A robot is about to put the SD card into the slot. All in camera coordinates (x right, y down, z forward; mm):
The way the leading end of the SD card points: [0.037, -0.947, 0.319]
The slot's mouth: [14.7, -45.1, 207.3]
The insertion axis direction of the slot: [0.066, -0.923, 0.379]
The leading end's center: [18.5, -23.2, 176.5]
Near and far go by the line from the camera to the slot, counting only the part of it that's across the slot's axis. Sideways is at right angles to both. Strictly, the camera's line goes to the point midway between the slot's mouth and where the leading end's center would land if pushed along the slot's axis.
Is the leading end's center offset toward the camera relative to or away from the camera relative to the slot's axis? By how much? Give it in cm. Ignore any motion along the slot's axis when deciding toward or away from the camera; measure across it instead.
Toward, 2.0 cm

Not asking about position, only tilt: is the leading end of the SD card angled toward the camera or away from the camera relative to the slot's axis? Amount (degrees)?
Toward, 4°

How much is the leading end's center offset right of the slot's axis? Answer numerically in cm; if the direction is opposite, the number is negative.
+0.7

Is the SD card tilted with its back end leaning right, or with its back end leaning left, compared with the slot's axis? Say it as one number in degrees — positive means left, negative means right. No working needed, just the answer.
-1
